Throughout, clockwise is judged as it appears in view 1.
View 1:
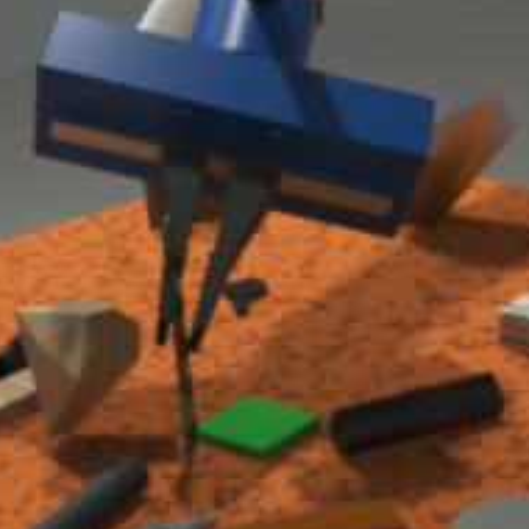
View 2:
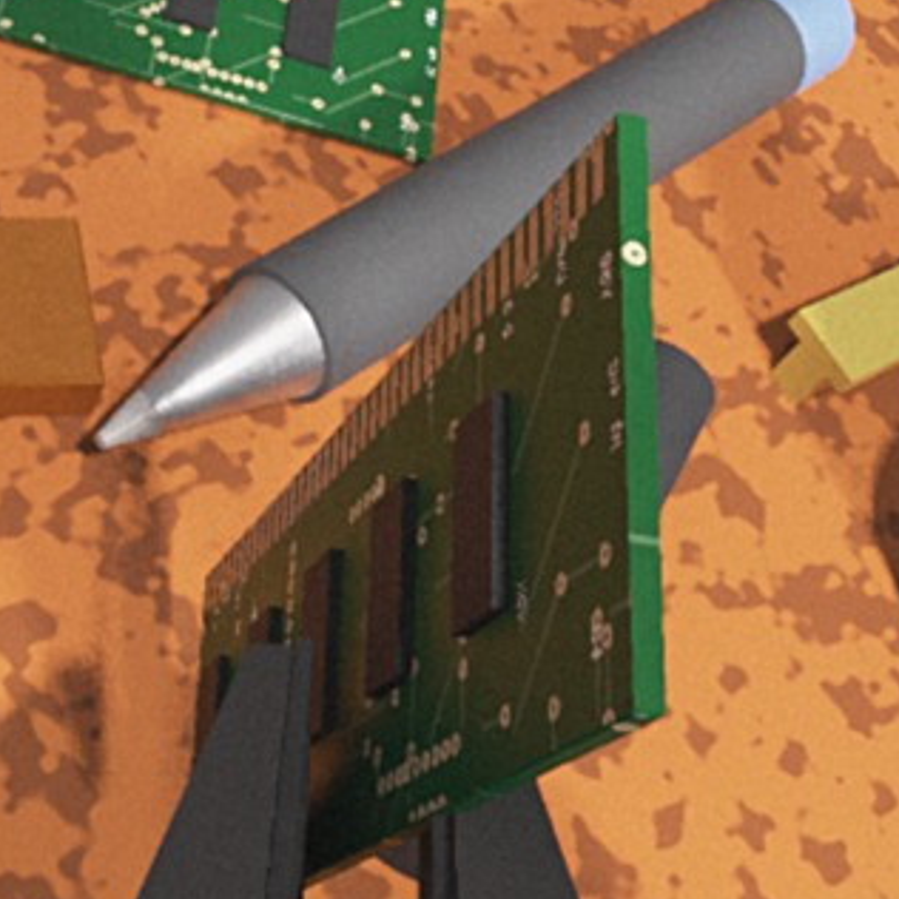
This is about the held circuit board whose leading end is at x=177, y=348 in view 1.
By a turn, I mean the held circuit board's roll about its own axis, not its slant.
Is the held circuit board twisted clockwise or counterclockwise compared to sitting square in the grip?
Counterclockwise
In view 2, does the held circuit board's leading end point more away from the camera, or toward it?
Away
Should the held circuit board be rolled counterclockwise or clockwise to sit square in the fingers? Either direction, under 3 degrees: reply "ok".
Clockwise
